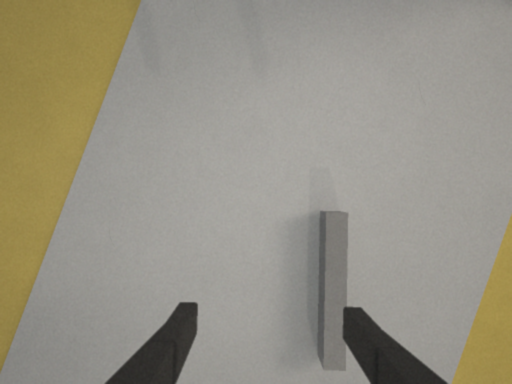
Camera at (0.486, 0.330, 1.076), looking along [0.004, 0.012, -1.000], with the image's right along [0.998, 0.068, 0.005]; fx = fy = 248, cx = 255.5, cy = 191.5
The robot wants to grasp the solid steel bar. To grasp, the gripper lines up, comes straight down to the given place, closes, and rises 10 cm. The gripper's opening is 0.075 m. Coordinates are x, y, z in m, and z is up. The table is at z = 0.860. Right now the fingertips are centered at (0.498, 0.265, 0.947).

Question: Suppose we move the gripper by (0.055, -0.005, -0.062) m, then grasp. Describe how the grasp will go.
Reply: The fingers miss it, and close on air.

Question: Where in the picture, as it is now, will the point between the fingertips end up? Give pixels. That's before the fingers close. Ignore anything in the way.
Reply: (335, 290)

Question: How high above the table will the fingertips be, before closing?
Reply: 0.025 m

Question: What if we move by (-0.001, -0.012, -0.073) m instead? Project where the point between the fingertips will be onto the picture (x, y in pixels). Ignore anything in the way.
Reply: (262, 289)

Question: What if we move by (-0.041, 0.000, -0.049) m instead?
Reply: (209, 281)
